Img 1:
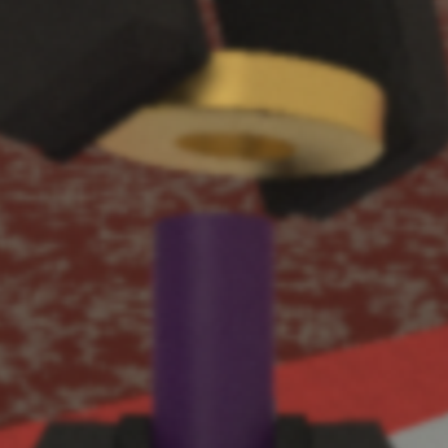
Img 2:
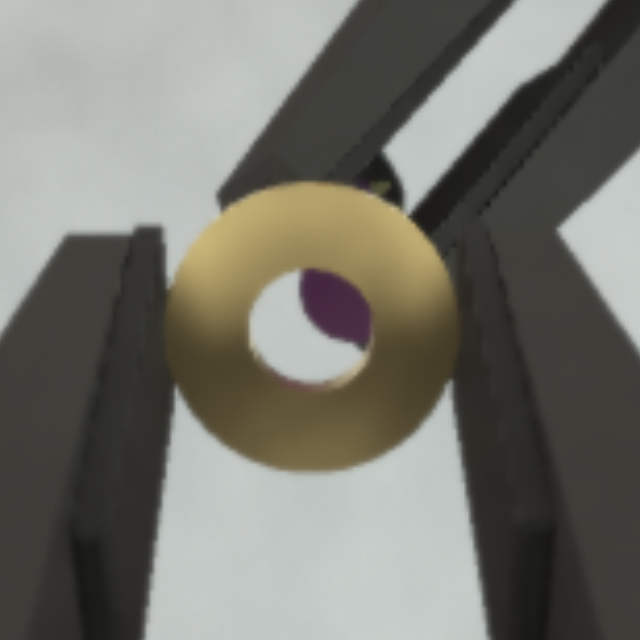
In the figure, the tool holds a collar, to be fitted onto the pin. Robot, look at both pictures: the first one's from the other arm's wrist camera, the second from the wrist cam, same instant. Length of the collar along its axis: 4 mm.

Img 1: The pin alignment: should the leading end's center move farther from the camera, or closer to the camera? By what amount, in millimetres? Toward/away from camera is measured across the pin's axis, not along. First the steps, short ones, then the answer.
Leading end at (235, 146), pin at (213, 225)
Gap along the axis ≈ 7.0 mm
Pushed straight on, it lands at (235, 235)
Its miss has a component of 9.2 px farther from the camera
Scale that way ≈ 2.77 px/mm
Offset = 9.2 / 2.77 = 3.3 mm
Answer: 3.3 mm closer
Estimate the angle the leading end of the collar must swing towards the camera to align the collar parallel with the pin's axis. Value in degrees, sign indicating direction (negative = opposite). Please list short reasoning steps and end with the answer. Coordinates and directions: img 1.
Leading end at (235, 146)
10 mm back along its center line: (243, 23)
If it were straight, that would be at (235, 24)
The difference has a component of 1.6 px closer to the camera
At about 4.21 px/mm, that's 1.6 / 4.21 = 0.4 mm
Its tail end leans asin(0.4 / 10) = 2° that way, so its leading end points farther from the camera
Answer: 2
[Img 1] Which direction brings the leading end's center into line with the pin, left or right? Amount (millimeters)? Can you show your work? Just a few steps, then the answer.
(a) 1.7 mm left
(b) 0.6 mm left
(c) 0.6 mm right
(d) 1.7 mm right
Leading end at (235, 146), pin at (213, 225)
Gap along the axis ≈ 7.0 mm
Pushed straight on, it lands at (235, 235)
Its miss has a component of 22.2 px right
Scale that way ≈ 13.38 px/mm
Offset = 22.2 / 13.38 = 1.7 mm
Answer: a
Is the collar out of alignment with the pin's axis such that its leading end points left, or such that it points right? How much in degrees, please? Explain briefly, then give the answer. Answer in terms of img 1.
Leading end at (235, 146)
10 mm back along its center line: (243, 23)
If it were straight, that would be at (235, 24)
The difference has a component of 8.0 px right
At about 12.81 px/mm, that's 8.0 / 12.81 = 0.6 mm
Its tail end leans asin(0.6 / 10) = 3° that way, so its leading end points left
Answer: 3° left
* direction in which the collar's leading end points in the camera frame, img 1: [-0.06, 0.99, -0.11]
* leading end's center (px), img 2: (311, 322)
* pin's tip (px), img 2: (353, 290)
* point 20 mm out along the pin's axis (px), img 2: (365, 347)
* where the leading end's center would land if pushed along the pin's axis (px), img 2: (310, 303)
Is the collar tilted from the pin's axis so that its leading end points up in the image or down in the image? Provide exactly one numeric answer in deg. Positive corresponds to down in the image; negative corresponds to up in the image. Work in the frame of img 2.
4
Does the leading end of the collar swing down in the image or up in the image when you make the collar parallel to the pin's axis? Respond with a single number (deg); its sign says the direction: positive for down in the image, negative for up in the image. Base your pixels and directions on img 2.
-4
